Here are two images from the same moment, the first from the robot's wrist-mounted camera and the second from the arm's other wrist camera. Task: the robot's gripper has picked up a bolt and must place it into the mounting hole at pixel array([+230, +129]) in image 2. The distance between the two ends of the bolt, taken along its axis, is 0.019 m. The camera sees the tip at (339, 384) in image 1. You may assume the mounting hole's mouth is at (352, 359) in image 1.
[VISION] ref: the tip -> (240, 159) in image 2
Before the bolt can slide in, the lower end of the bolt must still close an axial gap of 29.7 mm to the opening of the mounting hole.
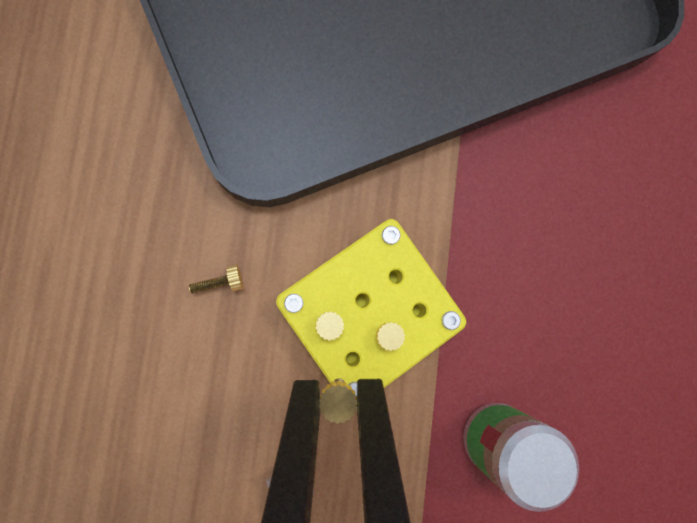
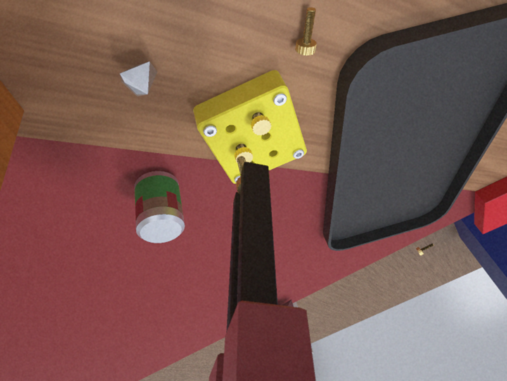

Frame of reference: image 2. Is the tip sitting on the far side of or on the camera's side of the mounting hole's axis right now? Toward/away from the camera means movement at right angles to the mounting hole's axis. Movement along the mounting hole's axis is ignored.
Camera's side
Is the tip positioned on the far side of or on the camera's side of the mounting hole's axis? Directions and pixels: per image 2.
Camera's side
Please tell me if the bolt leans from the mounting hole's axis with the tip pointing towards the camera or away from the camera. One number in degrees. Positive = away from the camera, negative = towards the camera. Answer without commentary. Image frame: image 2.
+6.3
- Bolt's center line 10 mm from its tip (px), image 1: (338, 394)
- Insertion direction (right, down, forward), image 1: [-0.08, 0.09, 0.99]
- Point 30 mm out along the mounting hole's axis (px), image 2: (244, 171)
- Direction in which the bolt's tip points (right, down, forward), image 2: [-0.19, -0.69, 0.70]
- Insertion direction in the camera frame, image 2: [-0.24, -0.75, 0.62]
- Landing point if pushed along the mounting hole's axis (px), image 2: (227, 117)
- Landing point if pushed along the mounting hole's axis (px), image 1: (332, 369)
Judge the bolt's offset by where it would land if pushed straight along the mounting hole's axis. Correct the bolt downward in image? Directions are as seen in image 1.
No
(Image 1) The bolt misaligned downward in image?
Yes
